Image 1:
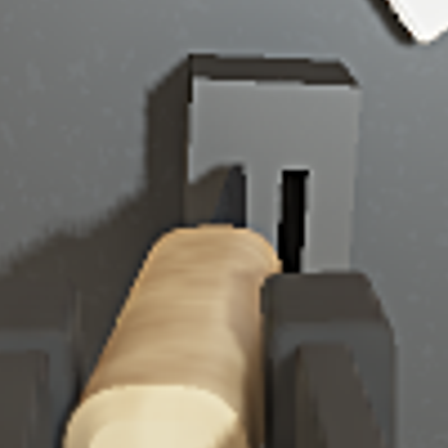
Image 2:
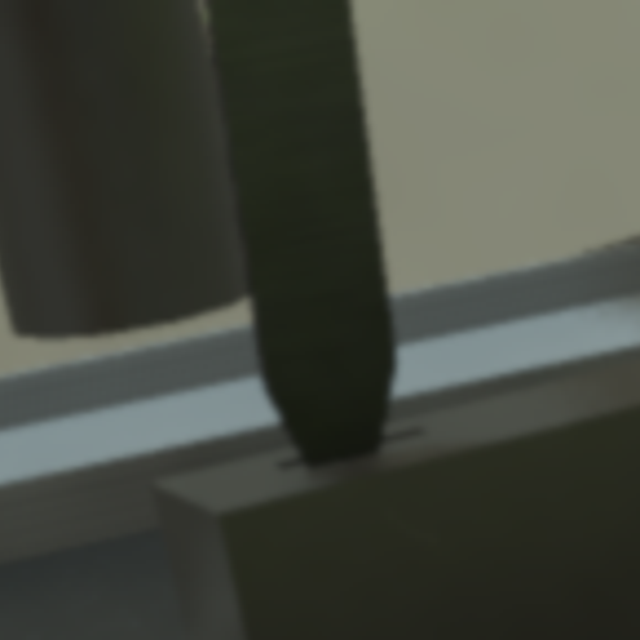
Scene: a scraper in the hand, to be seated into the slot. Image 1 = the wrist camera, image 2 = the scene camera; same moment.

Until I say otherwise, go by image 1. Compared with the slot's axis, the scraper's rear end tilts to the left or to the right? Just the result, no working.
left
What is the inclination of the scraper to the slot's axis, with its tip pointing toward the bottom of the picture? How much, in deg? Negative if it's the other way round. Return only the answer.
-2
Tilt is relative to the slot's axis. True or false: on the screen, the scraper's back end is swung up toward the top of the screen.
False
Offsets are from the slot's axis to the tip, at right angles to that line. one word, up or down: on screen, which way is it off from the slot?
up
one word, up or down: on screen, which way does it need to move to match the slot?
down
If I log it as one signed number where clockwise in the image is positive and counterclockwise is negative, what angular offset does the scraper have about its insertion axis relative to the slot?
-4°
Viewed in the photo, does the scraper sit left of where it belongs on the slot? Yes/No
Yes
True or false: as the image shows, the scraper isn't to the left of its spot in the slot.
False
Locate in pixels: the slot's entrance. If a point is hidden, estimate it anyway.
(291, 232)
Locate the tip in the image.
(243, 205)
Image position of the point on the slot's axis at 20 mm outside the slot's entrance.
(301, 264)
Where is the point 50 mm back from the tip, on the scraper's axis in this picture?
(212, 304)
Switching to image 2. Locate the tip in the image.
(343, 461)
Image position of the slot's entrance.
(351, 448)
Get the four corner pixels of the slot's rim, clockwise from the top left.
(271, 464), (417, 428), (429, 432), (283, 469)
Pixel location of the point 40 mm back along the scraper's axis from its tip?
(279, 12)
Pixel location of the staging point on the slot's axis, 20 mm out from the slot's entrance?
(307, 235)
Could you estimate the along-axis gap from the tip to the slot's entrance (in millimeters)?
0.3 mm
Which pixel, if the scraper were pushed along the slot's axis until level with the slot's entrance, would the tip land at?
(343, 464)
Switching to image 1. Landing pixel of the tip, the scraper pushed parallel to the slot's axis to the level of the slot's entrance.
(243, 205)
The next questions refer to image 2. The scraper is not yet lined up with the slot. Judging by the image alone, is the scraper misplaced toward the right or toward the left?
Toward the left
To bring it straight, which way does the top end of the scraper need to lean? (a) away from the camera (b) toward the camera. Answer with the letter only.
a
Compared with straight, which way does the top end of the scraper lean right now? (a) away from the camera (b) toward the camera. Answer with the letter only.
b
